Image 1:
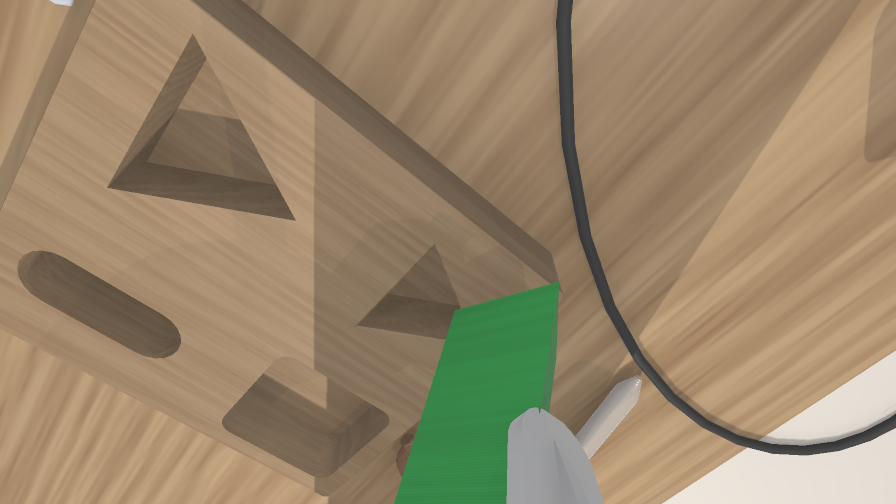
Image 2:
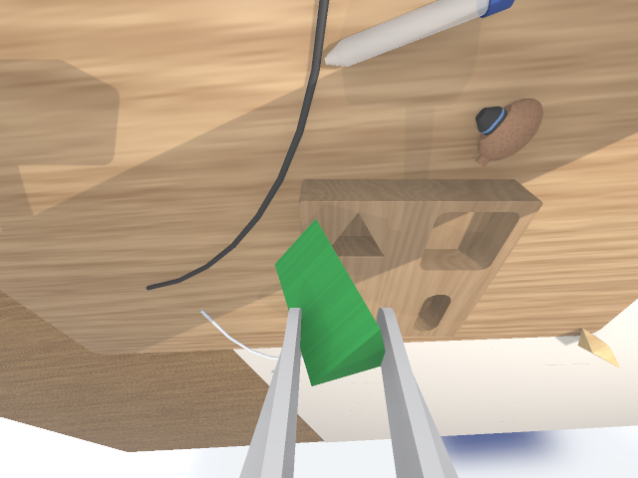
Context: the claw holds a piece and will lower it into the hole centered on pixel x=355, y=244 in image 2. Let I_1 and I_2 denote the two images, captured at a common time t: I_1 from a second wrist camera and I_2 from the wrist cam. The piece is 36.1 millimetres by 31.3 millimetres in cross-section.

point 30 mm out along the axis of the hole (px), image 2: (359, 277)
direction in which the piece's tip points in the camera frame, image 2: [-0.35, -0.61, 0.71]
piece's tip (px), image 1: (522, 318)
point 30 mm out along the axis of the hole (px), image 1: (414, 367)
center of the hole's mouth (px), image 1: (422, 308)
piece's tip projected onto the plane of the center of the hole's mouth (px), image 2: (309, 225)
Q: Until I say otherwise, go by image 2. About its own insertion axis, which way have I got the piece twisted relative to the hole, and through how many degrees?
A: Clockwise, through 15 degrees.
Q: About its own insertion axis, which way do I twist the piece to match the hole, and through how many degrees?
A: Counterclockwise, through 15 degrees.
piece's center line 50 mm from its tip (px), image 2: (342, 322)
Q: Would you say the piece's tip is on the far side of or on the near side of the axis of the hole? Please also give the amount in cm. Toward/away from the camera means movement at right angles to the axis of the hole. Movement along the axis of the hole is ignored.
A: near side, 1.7 cm
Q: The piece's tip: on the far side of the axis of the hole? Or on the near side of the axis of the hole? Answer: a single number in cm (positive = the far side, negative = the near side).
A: -1.7
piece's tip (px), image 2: (307, 248)
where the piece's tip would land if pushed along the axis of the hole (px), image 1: (516, 279)
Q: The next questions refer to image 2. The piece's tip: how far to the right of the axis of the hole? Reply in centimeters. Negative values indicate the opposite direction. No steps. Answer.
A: -3.0
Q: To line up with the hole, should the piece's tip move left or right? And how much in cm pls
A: right, 3.0 cm
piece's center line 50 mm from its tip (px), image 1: (489, 485)
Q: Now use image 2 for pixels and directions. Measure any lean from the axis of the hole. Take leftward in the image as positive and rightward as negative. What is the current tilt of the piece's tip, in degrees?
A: 20°
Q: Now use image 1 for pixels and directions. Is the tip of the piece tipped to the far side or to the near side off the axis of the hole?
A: near side
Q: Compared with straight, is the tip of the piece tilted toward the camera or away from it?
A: The tip is tilted 16° toward the camera.
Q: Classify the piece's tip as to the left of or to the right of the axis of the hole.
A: right
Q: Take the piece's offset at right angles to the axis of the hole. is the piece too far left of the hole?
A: no
